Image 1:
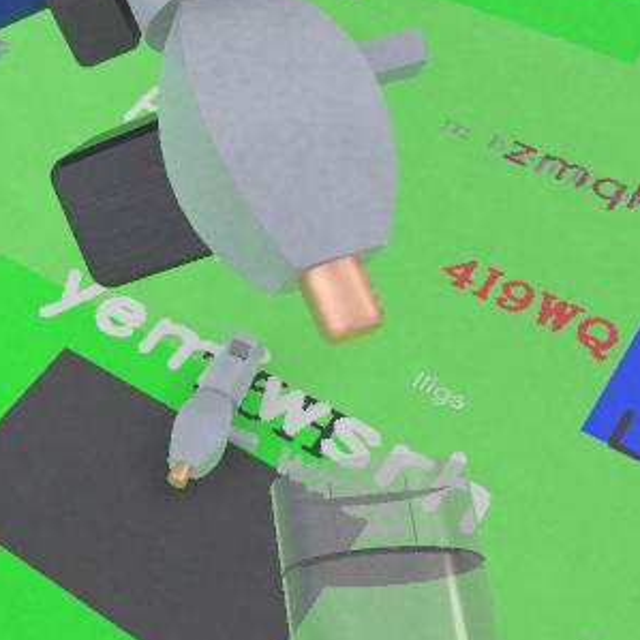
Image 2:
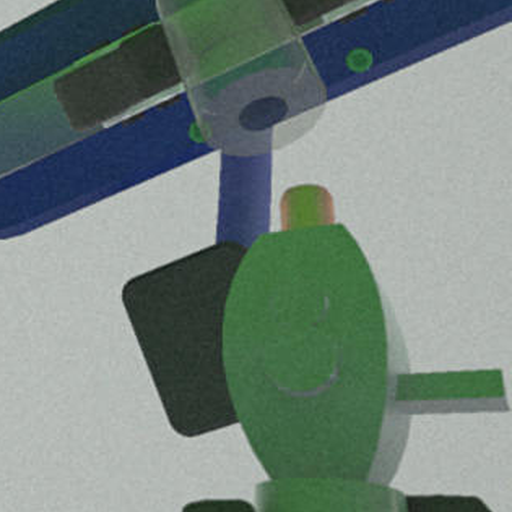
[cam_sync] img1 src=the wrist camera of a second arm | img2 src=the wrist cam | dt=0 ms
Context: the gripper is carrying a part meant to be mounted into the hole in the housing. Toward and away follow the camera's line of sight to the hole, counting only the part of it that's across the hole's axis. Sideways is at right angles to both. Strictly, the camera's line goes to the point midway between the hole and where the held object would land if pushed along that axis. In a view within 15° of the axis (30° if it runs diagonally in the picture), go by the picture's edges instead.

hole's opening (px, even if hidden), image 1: (366, 481)
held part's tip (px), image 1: (356, 334)
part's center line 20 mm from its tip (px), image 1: (264, 125)
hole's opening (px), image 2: (263, 114)
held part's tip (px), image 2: (305, 193)
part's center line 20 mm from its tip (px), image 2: (318, 369)
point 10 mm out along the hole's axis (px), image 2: (289, 177)
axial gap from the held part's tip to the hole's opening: 12.1 mm
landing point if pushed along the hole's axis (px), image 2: (271, 116)
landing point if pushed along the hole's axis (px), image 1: (380, 477)
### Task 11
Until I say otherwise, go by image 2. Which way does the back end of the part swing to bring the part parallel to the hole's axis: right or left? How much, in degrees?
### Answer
16° right
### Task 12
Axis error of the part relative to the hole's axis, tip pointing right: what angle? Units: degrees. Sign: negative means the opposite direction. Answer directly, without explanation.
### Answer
16
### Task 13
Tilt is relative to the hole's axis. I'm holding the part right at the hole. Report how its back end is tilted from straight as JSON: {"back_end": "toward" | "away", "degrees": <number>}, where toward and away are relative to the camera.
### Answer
{"back_end": "away", "degrees": 6}
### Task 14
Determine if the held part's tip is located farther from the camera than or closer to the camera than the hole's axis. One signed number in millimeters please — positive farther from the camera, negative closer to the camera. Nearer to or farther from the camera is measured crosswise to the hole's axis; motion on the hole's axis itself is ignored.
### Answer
1.0
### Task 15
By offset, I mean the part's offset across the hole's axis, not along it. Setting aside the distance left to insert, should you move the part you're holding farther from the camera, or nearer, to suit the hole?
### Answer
Nearer
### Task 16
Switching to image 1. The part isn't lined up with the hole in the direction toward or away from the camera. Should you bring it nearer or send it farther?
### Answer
Farther
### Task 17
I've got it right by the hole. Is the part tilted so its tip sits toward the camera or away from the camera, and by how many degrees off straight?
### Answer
Tip away from the camera, 11°
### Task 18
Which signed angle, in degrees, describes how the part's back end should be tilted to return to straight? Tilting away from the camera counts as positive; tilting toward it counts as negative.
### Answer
+11°
